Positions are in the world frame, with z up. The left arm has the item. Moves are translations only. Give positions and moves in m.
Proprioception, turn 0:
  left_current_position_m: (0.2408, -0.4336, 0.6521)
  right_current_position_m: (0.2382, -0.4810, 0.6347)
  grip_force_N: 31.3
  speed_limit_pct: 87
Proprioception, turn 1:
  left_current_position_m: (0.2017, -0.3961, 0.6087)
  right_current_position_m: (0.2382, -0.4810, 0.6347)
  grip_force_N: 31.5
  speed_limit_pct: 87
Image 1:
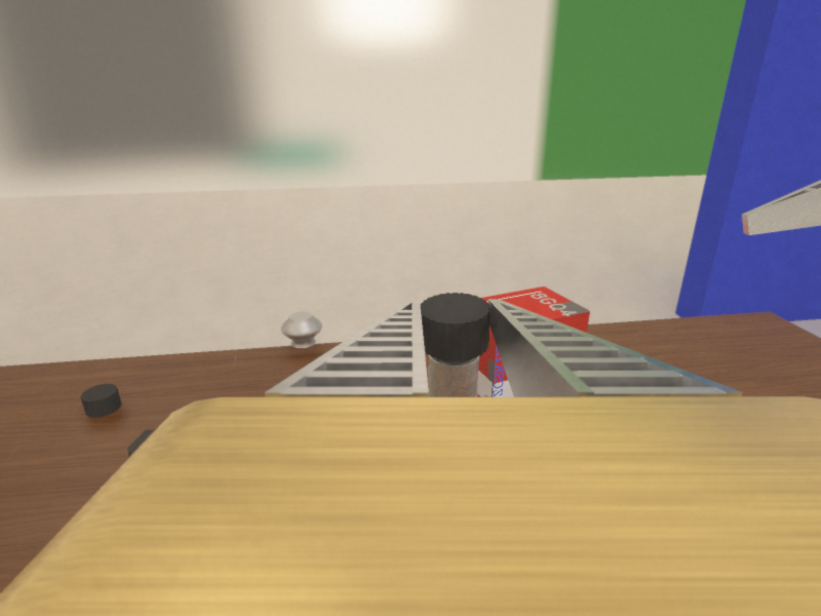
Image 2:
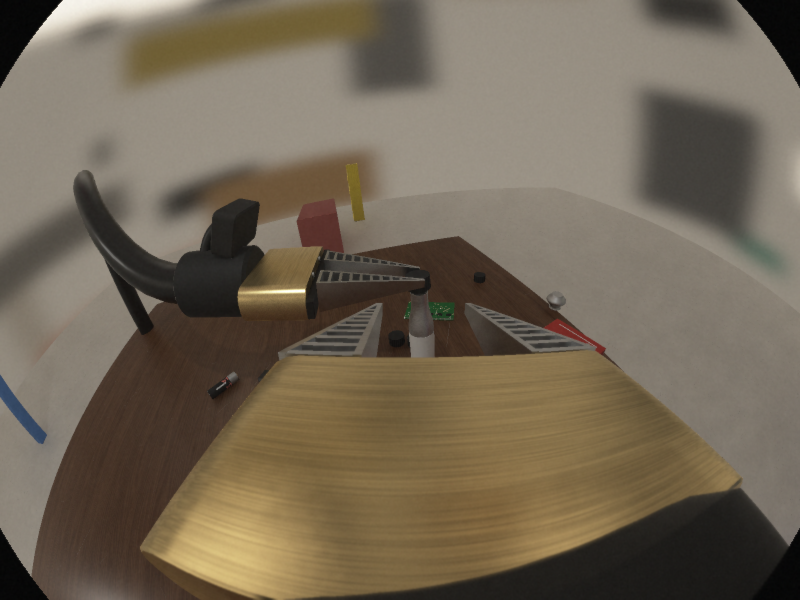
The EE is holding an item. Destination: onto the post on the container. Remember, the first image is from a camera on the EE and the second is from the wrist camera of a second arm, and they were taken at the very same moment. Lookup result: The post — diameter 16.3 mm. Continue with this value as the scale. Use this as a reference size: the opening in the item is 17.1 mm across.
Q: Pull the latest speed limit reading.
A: 87%
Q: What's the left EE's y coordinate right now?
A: -0.3961 m
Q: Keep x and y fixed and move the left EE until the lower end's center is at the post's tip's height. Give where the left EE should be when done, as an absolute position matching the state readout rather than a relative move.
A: (0.2017, -0.3961, 0.6051)
